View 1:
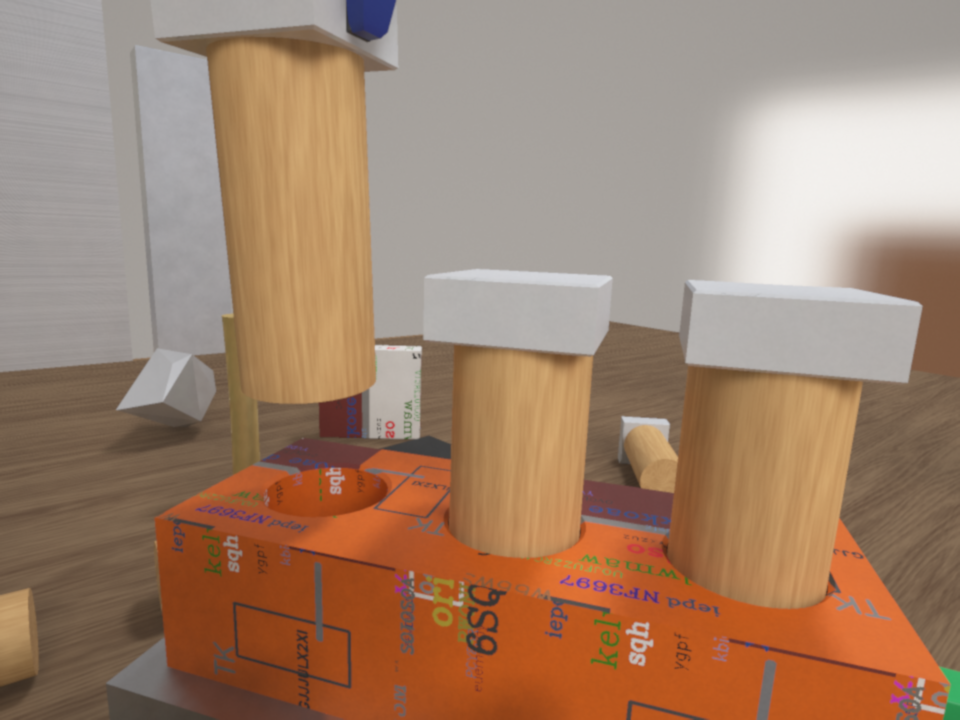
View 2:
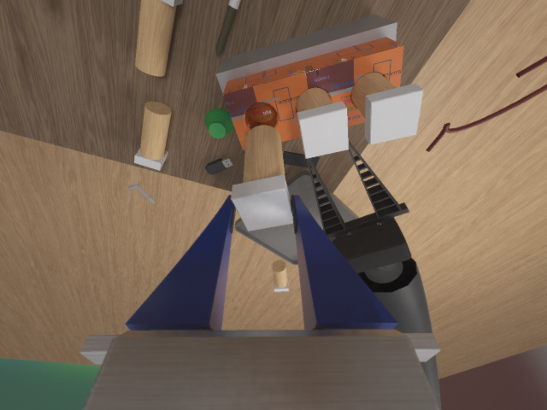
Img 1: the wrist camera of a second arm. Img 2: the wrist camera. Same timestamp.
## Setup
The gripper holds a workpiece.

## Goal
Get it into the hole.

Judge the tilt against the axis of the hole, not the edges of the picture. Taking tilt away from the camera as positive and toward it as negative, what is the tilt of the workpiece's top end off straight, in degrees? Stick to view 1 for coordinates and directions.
-3.0°
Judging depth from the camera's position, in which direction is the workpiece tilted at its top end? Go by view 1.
Toward the camera's position
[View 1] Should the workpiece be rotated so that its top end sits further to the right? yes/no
yes
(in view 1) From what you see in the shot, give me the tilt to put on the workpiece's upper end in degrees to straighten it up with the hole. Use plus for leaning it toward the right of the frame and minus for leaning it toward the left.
2.4°
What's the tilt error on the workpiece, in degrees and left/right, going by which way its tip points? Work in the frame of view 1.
2.4° right
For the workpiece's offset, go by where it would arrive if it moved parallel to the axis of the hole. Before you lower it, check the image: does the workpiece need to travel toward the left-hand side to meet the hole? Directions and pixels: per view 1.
No
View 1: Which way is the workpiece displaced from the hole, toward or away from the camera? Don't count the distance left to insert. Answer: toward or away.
toward
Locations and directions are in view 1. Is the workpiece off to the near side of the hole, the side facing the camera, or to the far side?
near
